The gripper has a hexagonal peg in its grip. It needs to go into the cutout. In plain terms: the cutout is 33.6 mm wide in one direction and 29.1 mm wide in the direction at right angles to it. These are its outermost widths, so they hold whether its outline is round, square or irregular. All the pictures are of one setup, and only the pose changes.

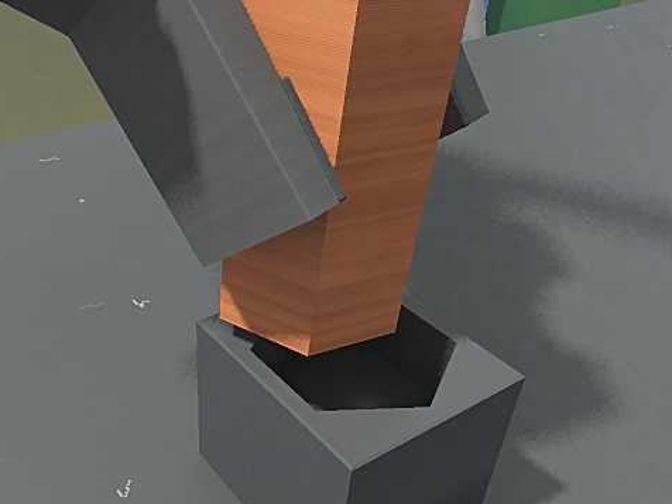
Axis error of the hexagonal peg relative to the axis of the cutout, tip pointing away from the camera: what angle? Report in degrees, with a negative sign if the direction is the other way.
-1.7
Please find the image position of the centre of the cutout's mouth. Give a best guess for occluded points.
x=354, y=346

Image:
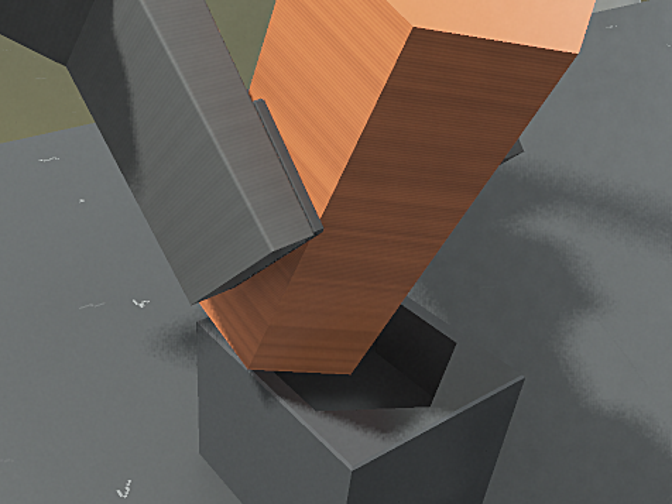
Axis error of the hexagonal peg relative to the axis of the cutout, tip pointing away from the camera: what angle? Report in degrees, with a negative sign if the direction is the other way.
15.8
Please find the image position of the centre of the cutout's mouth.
x=354, y=346

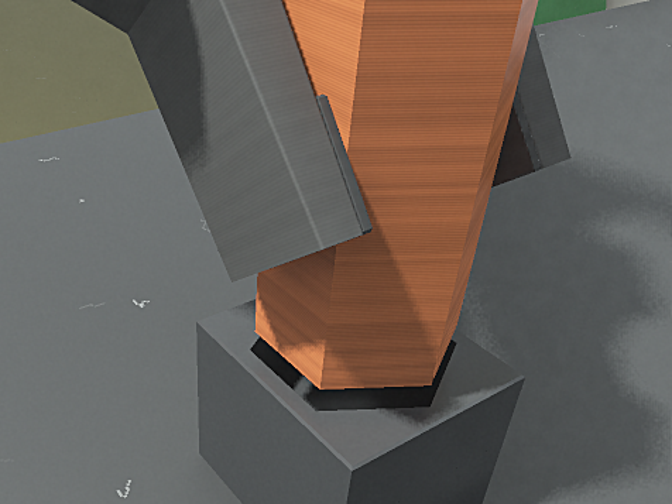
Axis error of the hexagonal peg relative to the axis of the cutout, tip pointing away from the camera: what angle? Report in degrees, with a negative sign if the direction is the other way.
0.0
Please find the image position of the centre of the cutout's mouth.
x=354, y=346

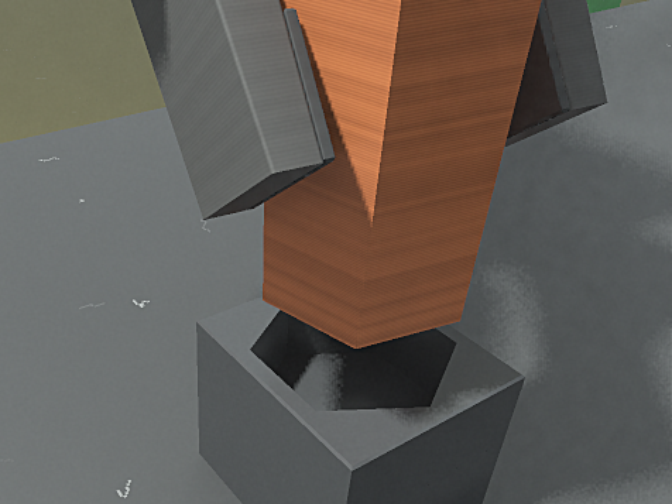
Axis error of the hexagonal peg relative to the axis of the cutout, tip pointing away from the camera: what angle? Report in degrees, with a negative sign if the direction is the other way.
4.9
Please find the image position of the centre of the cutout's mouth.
x=354, y=346

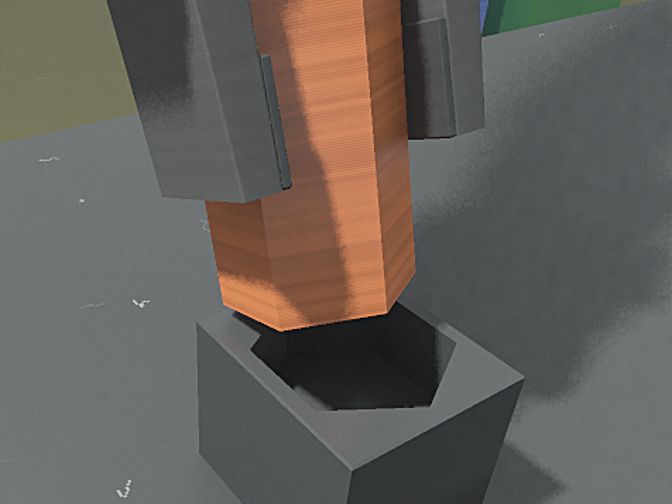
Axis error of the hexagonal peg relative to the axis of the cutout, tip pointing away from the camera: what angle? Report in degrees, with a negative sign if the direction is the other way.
-10.6
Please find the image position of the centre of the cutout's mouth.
x=354, y=346

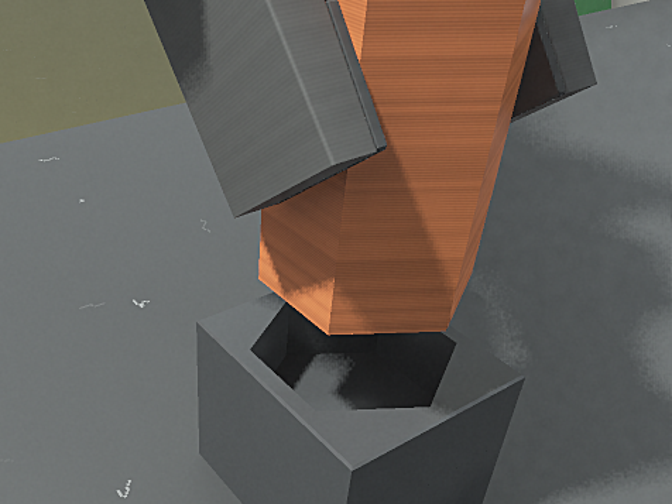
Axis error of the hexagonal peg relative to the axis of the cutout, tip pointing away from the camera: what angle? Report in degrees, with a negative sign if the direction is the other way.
0.0
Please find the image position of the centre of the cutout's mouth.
x=354, y=346

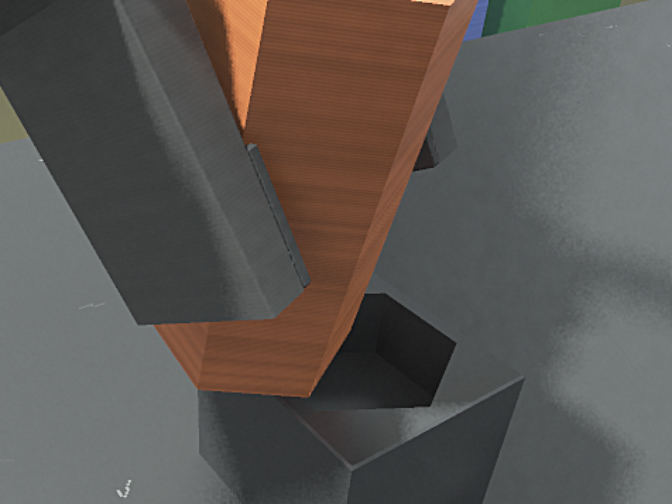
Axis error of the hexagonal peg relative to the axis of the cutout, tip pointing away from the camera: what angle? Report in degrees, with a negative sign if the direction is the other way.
8.4
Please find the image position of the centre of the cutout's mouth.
x=354, y=346

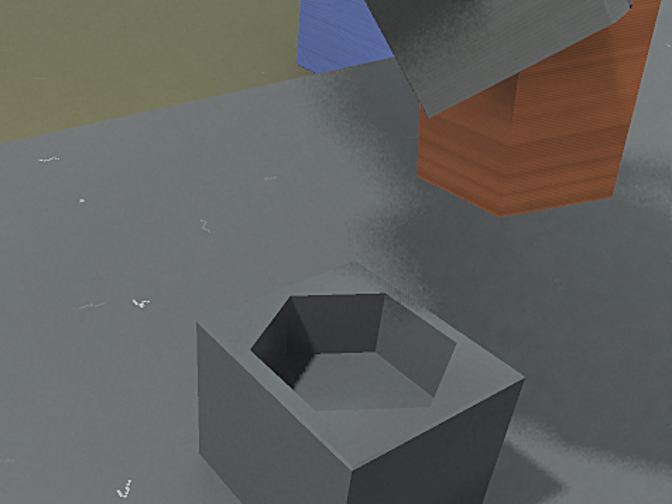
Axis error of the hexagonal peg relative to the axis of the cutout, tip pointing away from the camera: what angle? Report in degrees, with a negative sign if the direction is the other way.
8.3
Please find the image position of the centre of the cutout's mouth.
x=354, y=346
